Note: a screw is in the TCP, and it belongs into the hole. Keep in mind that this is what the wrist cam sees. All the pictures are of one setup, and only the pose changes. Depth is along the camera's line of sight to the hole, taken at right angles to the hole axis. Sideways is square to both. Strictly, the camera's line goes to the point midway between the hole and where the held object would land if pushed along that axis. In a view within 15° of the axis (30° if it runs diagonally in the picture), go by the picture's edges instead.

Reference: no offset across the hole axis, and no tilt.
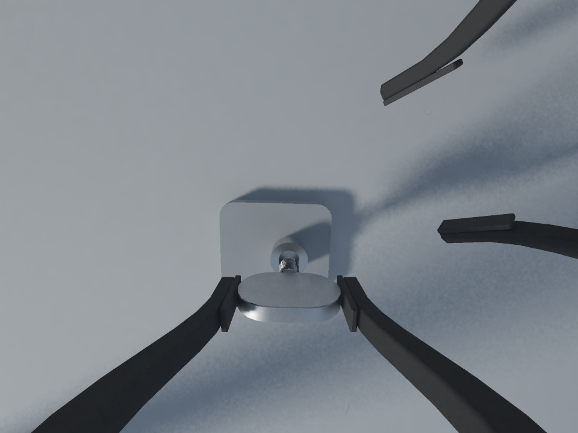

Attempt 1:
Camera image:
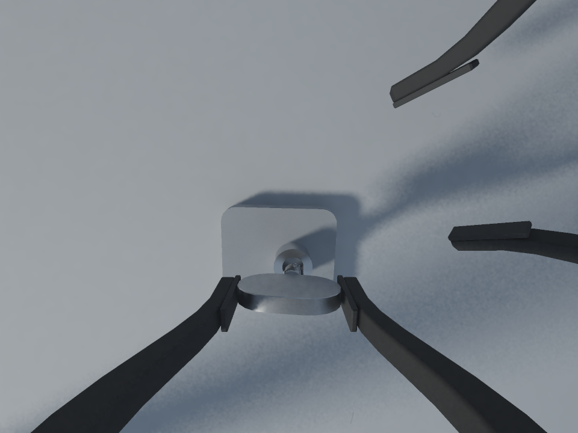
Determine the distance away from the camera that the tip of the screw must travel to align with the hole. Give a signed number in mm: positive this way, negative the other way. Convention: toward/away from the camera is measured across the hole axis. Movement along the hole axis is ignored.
-1
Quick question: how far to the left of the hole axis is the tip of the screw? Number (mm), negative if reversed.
0
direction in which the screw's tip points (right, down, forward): [0.09, -0.05, 0.99]

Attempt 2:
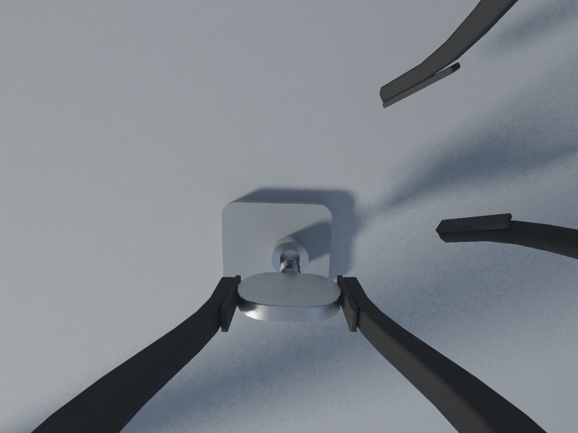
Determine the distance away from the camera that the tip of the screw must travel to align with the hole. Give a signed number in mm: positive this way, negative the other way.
0
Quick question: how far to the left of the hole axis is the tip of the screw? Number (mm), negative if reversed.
0
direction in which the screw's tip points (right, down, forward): [0.02, -0.19, 0.98]

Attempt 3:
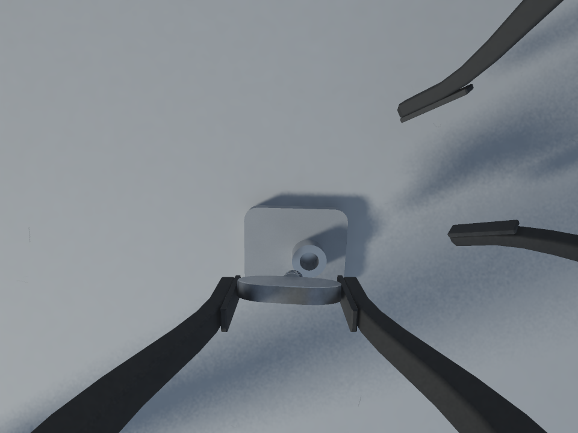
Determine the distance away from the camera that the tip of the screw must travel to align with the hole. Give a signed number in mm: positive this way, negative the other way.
0
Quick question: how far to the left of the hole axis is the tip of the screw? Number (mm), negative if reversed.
10
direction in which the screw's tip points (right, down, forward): [0.08, 0.12, 0.99]

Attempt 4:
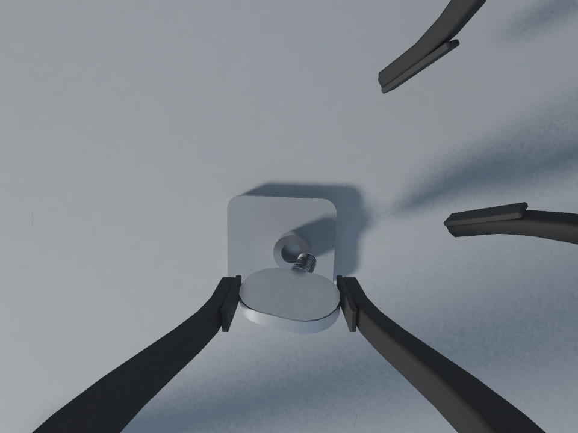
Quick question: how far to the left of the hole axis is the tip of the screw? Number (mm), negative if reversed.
-9
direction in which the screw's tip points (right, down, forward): [0.33, -0.37, 0.87]

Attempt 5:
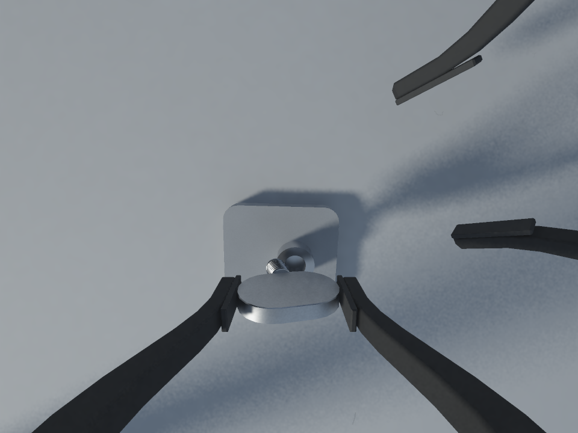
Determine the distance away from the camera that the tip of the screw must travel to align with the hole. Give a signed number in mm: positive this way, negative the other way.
0
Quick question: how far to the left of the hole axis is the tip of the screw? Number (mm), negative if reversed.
10
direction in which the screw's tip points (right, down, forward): [-0.25, -0.20, 0.95]

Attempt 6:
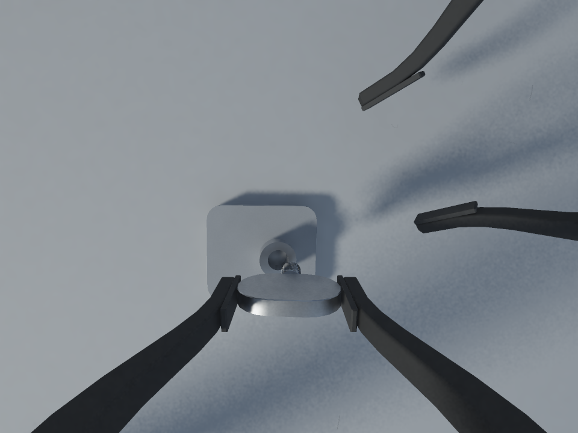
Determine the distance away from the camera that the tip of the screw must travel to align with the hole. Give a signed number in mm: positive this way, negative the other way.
-5
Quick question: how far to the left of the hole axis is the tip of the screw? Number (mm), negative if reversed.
-4
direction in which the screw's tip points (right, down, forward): [0.04, -0.10, 0.99]

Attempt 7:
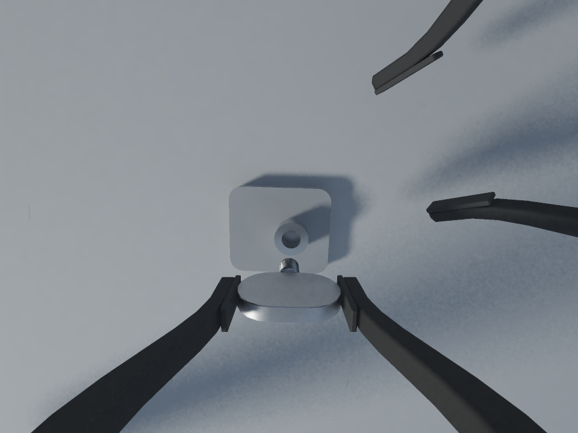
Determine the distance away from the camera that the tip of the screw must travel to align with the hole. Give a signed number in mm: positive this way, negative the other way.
-7
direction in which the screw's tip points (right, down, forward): [0.00, -0.21, 0.98]
